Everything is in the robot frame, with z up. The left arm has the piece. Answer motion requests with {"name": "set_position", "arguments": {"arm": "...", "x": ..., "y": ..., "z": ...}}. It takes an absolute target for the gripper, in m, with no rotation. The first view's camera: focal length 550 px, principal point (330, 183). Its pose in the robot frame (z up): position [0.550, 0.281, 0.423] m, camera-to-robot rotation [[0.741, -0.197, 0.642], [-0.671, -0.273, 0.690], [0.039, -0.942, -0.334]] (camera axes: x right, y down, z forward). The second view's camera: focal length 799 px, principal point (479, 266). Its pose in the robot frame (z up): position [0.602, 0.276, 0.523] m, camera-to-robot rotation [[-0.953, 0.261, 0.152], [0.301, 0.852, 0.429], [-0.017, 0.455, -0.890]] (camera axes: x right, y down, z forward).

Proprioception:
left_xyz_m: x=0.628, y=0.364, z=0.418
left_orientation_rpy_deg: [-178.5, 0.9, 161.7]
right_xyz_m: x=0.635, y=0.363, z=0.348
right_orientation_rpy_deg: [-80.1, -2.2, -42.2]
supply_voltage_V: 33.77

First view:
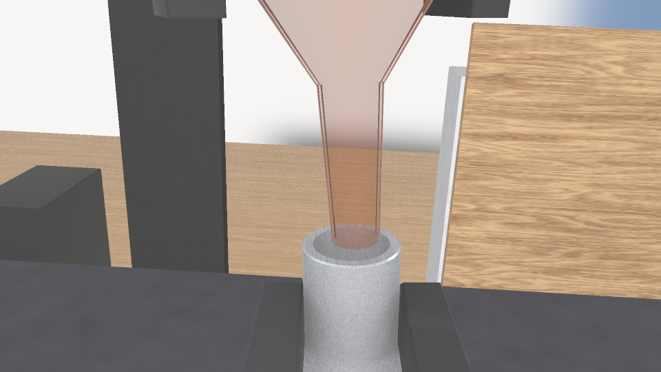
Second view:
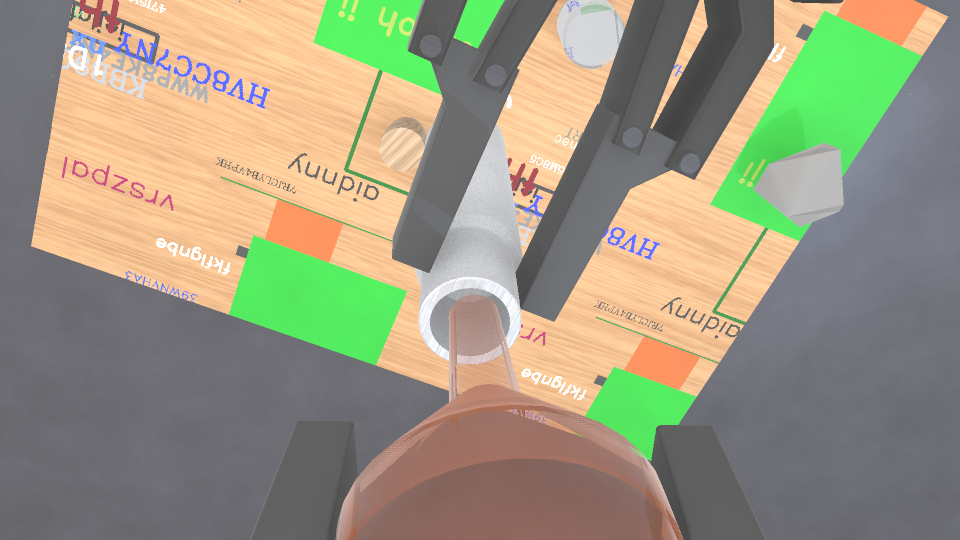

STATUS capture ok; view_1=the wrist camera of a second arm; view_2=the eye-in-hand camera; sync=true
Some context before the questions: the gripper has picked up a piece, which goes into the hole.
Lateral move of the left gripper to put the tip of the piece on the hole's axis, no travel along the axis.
{"name": "set_position", "arguments": {"arm": "left", "x": 0.630, "y": 0.367, "z": 0.418}}

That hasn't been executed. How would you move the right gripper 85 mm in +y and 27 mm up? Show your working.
Now at x=0.635, y=0.363, z=0.348
Move by x=0.000, y=0.085, z=0.027
x: 0.635 + 0.000 = 0.635
y: 0.363 + 0.085 = 0.448
z: 0.348 + 0.027 = 0.375
Answer: {"name": "set_position", "arguments": {"arm": "right", "x": 0.635, "y": 0.448, "z": 0.375}}
